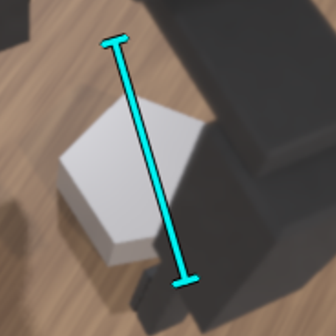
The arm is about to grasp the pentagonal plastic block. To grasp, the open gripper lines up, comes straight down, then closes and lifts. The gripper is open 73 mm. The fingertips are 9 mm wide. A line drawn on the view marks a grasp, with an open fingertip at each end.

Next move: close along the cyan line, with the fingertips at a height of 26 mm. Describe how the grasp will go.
The fingers miss it, and close on air.
